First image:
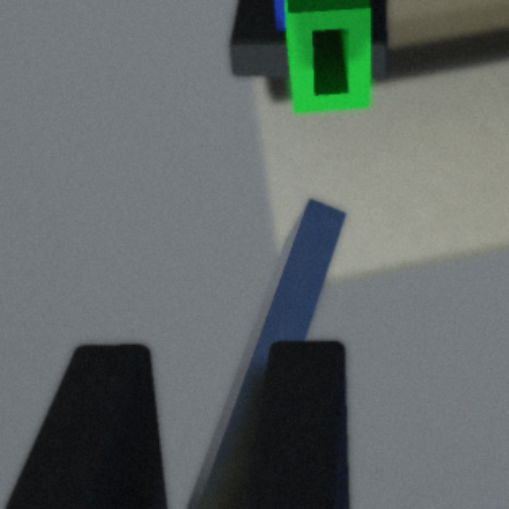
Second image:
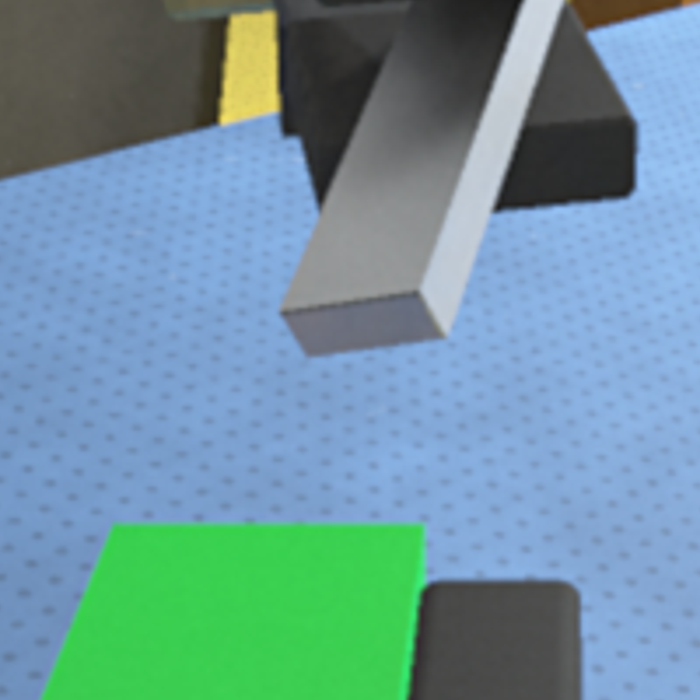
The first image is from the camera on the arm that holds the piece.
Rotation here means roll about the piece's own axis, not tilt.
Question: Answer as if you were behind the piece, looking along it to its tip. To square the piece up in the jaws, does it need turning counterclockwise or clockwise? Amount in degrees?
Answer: 20° counterclockwise
